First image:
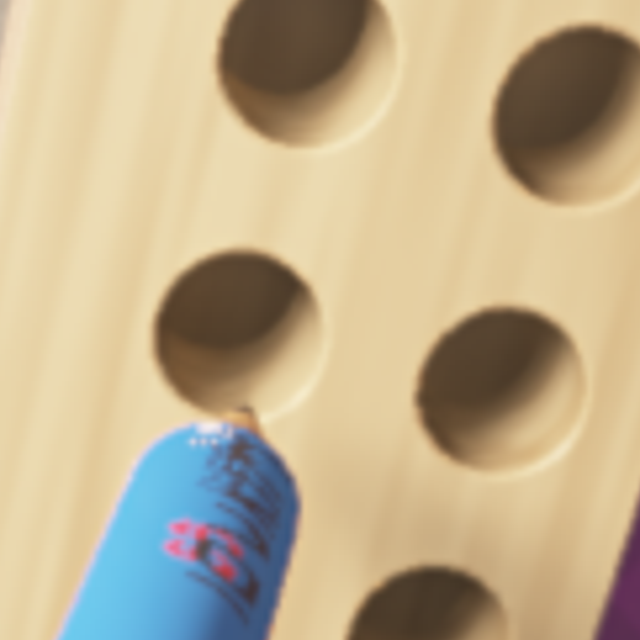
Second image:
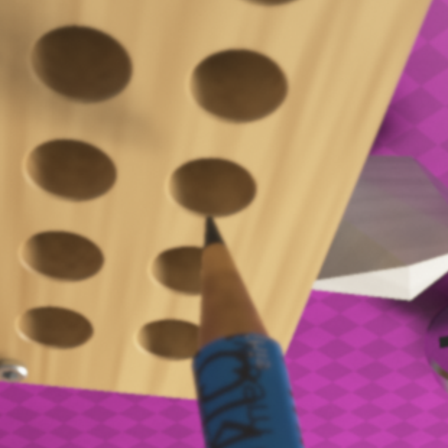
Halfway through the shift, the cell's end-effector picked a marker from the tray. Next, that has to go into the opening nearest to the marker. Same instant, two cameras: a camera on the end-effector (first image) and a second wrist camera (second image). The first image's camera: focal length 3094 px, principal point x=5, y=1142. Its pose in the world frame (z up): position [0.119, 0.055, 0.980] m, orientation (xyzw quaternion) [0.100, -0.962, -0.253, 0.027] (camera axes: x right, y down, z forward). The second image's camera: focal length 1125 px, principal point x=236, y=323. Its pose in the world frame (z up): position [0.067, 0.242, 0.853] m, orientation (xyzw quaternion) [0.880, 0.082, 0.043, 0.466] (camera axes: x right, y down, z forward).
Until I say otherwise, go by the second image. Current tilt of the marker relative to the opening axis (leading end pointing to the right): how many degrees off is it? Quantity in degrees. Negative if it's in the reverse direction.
-10

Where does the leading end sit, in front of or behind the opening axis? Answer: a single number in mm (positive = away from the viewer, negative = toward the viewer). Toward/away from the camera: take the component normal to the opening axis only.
-3.4

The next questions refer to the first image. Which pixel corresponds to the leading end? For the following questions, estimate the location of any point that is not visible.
x=246, y=413

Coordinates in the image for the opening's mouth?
x=240, y=338

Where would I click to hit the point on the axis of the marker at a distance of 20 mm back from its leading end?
x=218, y=491

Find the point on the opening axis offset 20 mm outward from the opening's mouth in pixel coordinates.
x=258, y=411

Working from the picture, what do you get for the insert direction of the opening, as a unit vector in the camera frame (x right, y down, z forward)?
[0.00, -0.49, 0.87]

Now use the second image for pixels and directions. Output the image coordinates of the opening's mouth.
x=211, y=188

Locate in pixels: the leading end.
x=209, y=219

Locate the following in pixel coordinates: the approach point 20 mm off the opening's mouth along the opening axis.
x=209, y=296

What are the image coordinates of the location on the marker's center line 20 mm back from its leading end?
x=231, y=332

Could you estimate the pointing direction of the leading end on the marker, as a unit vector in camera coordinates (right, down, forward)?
[-0.17, -0.82, 0.55]

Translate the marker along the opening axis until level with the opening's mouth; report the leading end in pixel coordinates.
x=209, y=173

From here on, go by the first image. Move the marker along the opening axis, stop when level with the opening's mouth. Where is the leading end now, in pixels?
x=238, y=381
